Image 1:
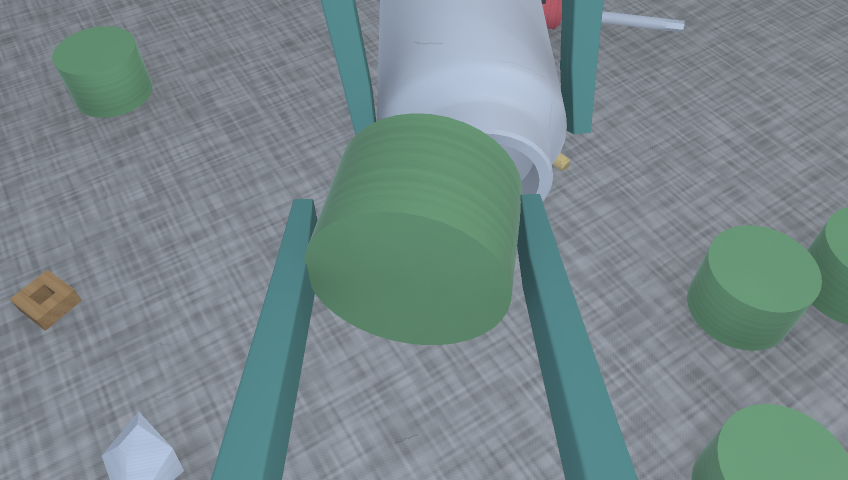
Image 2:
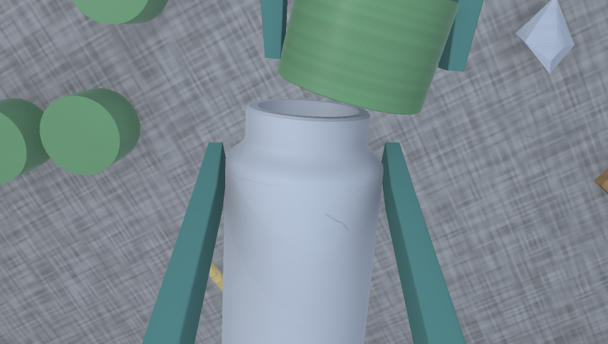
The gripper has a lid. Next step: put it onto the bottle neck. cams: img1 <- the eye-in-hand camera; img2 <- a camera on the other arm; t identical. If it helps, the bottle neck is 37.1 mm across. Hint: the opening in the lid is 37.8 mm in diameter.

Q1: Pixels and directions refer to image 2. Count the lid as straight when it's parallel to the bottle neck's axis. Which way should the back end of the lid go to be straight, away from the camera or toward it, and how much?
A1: Away from the camera, 5 degrees.

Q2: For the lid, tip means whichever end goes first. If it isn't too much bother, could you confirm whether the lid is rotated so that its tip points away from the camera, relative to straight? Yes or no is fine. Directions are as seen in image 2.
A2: Yes

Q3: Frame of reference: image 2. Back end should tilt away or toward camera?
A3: away

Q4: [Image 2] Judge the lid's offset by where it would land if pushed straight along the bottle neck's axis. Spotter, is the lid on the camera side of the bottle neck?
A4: Yes

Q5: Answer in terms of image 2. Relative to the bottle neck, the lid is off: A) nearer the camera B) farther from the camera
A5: A

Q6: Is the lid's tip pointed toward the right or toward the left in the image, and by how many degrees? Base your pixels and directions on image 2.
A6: Toward the left, 11°

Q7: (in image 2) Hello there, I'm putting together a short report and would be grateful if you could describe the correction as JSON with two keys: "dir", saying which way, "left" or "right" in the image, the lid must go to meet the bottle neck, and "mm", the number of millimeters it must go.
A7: {"dir": "left", "mm": 11.3}
